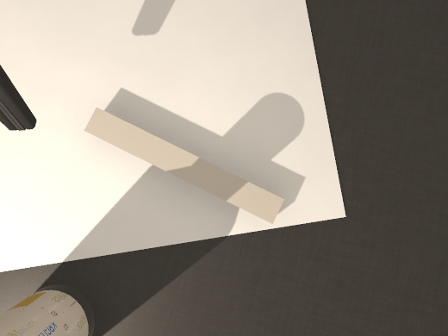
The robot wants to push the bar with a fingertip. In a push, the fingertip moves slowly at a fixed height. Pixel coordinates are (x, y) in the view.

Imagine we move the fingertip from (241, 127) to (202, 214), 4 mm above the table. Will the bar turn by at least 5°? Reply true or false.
true
